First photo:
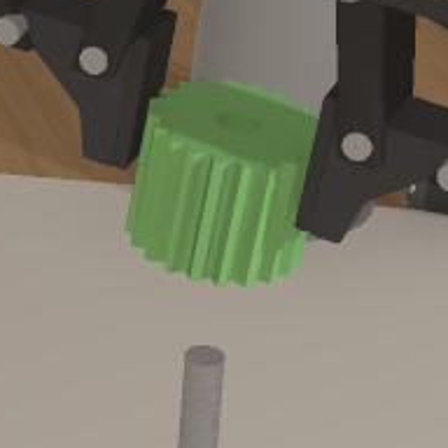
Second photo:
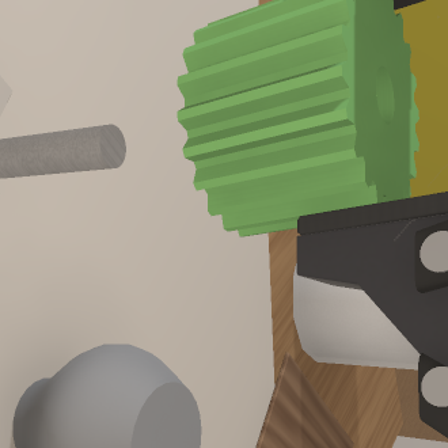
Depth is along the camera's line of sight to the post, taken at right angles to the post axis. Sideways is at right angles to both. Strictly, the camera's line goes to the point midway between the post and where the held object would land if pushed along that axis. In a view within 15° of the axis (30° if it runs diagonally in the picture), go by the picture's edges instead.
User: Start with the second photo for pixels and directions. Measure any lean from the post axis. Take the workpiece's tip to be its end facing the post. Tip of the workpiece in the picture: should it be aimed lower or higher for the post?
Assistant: higher

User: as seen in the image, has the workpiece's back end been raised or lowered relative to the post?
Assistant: it's been raised.
